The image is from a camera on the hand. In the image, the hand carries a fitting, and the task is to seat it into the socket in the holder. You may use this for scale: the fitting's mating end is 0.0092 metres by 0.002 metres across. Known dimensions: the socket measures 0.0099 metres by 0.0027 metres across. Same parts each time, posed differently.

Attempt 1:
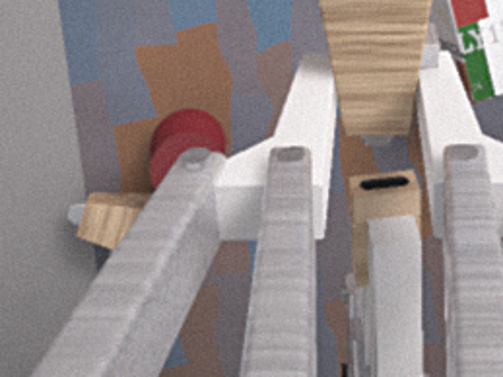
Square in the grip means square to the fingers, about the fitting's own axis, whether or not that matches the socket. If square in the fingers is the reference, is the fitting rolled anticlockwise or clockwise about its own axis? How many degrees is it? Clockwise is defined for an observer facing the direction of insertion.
0°

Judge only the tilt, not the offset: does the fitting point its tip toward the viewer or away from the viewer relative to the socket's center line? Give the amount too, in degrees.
Toward, 2°

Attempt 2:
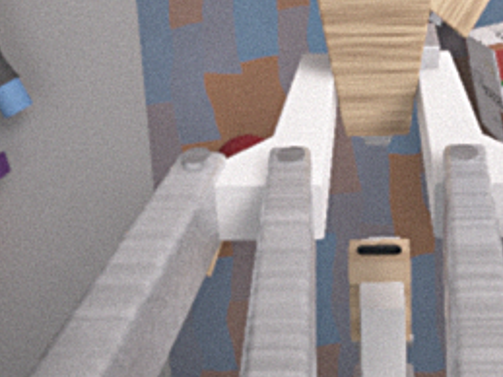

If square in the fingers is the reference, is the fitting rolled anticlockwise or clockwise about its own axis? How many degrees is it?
0°

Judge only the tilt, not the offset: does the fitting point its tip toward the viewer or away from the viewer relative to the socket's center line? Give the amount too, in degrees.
0°

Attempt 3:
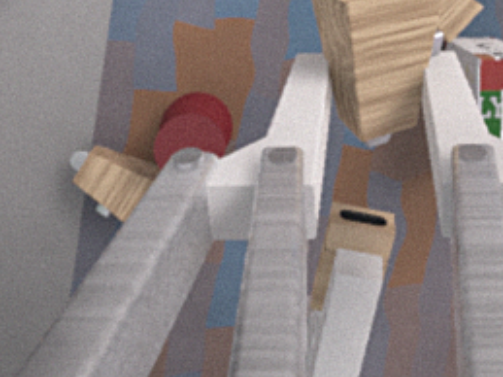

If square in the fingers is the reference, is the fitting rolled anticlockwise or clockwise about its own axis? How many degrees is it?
Anticlockwise, 28°

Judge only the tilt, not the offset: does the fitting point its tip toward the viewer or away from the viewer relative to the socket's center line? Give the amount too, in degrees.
Away, 3°

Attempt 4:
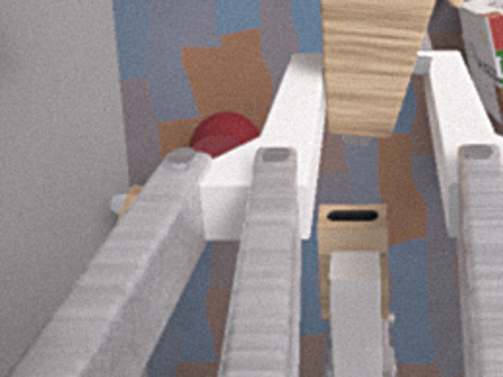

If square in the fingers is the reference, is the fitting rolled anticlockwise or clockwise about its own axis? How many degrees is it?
Anticlockwise, 2°

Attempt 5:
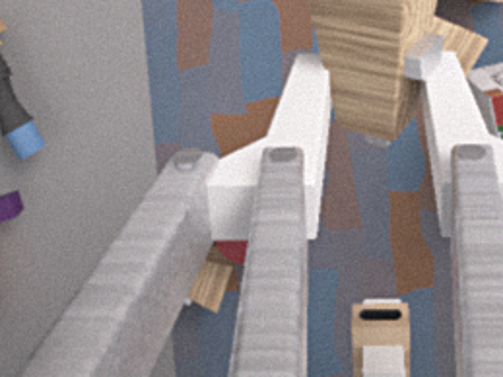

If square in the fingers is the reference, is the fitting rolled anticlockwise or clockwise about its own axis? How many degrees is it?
Clockwise, 27°

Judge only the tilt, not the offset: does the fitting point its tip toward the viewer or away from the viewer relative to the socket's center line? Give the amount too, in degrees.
0°

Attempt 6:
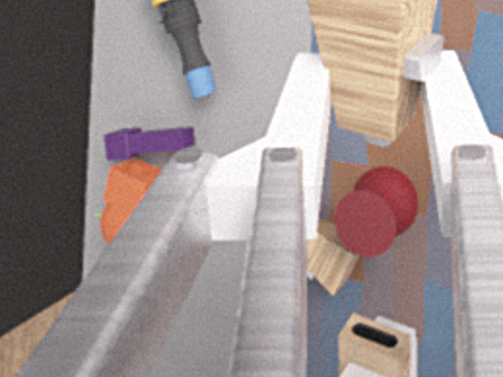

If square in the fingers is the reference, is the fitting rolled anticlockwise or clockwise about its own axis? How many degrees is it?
Clockwise, 28°

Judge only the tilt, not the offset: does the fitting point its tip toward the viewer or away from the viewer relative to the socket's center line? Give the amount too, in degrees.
Away, 2°
